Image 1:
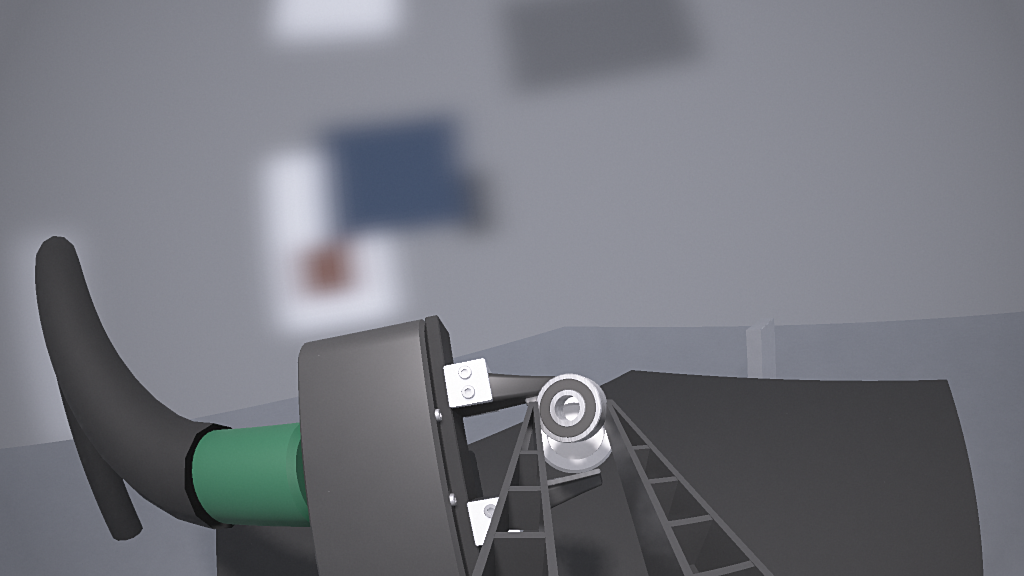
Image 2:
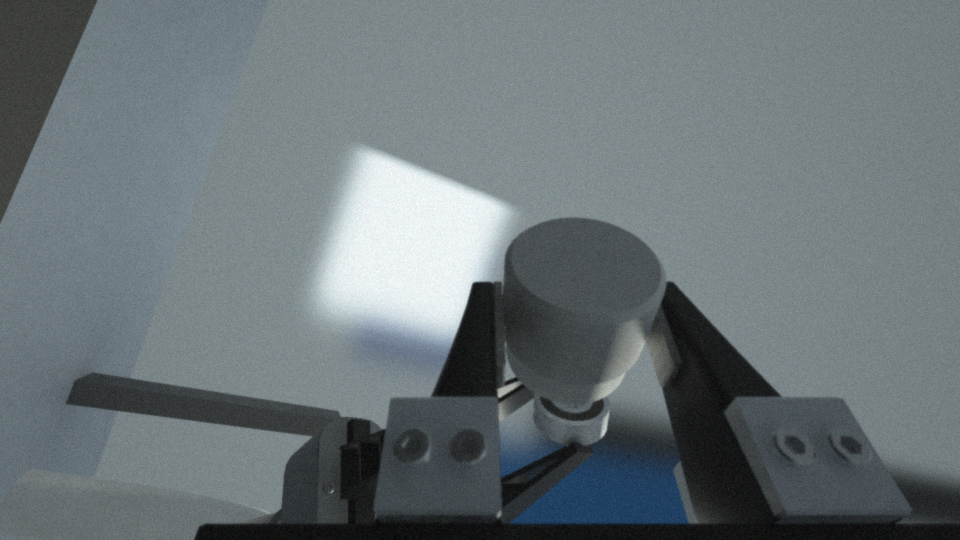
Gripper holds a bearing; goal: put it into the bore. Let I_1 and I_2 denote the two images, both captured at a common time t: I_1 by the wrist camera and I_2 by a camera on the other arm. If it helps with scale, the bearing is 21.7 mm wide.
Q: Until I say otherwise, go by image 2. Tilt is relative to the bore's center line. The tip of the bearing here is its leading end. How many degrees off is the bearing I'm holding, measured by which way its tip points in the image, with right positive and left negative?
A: -6°

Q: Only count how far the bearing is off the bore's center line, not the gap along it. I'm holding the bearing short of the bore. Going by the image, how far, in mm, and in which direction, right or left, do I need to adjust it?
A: 4.5 mm, left

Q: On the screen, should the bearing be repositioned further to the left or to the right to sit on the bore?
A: It should be repositioned further to the left.

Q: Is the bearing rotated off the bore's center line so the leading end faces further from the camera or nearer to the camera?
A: further

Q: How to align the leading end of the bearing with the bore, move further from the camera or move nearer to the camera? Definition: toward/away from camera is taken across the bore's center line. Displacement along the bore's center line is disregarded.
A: nearer
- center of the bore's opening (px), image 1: [575, 430]
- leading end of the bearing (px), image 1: [575, 409]
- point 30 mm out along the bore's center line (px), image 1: [575, 423]
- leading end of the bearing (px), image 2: [571, 399]
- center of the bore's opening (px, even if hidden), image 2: [565, 351]
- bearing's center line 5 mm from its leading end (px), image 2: [570, 412]
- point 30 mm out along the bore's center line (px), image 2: [552, 412]
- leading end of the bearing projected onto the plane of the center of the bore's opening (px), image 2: [584, 347]
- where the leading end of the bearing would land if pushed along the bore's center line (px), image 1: [574, 417]

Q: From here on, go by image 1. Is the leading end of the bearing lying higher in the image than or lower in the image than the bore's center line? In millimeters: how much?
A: 5.2 mm higher
